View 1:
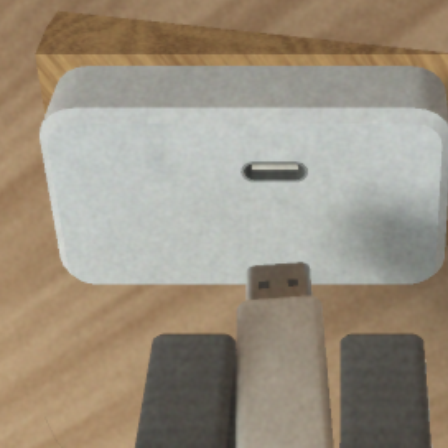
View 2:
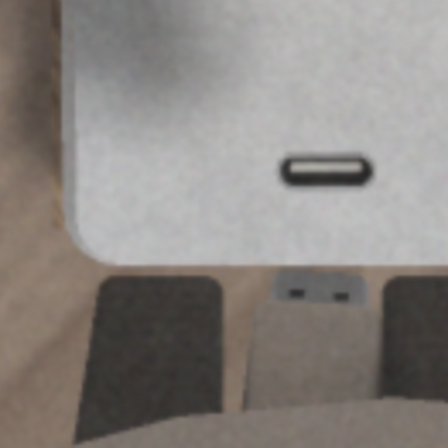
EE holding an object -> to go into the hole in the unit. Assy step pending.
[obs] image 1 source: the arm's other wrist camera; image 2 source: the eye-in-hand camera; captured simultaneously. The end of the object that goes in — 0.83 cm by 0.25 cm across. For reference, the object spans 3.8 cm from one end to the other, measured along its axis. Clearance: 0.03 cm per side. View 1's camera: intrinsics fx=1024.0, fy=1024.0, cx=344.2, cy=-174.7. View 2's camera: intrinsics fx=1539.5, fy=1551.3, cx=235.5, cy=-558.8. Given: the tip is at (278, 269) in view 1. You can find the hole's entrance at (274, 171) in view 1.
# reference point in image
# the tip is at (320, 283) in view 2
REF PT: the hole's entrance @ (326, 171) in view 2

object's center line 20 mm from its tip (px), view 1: (283, 415)
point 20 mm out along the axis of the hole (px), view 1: (264, 289)
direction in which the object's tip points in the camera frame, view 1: [-0.09, -0.44, 0.90]
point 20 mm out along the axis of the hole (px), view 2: (340, 309)
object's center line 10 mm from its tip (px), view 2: (315, 366)
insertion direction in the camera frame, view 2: [0.00, -0.10, 0.99]
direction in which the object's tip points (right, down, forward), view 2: [0.09, -0.11, 0.99]
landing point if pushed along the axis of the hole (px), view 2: (310, 170)
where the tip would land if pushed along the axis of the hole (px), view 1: (284, 172)

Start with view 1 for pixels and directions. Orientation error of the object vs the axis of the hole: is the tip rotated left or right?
left

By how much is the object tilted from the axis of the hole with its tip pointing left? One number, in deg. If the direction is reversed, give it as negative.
+5.1

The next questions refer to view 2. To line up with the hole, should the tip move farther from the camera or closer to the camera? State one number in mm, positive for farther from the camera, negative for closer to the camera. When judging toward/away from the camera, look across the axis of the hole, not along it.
+0.2
